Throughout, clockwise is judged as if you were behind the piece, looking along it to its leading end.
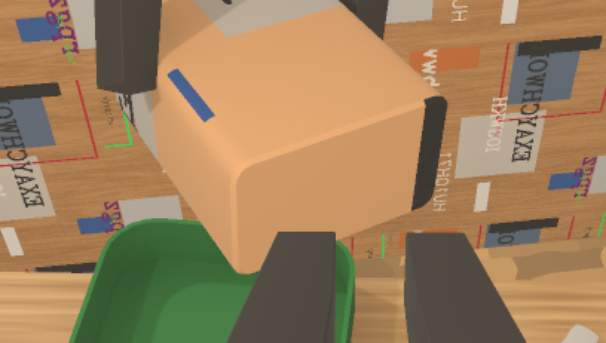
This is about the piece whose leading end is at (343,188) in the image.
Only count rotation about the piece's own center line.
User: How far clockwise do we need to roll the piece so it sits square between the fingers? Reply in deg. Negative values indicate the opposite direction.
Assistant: -30.5
